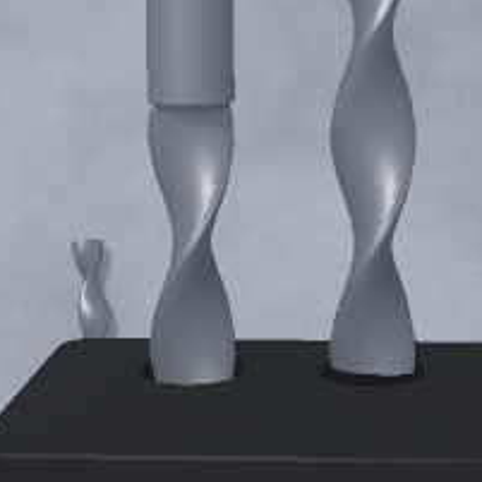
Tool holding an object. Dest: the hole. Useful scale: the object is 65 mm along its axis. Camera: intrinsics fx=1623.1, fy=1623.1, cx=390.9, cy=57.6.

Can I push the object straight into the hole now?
Yes. It's lined up and straight, so guide it straight in.
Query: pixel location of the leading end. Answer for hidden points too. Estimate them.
(372, 368)
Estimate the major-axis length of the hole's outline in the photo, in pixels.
105 px
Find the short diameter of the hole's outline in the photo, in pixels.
29 px
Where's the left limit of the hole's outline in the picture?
(318, 370)
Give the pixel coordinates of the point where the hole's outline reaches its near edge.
(371, 385)
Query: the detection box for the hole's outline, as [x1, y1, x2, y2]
[318, 356, 424, 385]
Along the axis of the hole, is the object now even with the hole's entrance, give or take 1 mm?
yes
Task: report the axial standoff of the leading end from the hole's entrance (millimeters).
0.2 mm
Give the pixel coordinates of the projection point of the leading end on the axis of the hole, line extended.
(371, 368)
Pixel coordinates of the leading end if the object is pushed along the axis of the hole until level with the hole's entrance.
(372, 370)
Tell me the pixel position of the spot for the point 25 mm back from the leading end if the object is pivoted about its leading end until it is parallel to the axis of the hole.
(373, 35)
